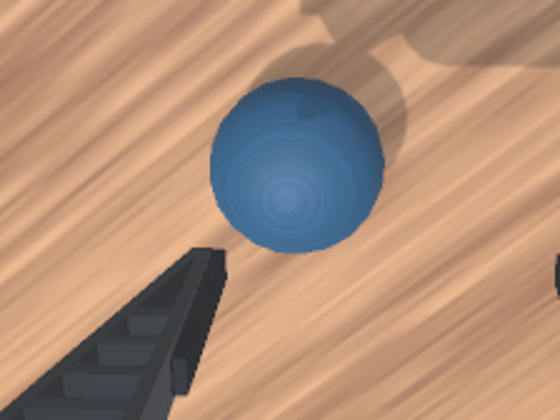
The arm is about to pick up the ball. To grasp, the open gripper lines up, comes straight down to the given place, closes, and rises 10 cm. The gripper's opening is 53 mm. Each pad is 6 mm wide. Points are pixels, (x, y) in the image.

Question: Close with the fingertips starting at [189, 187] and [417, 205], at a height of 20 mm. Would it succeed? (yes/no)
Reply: yes
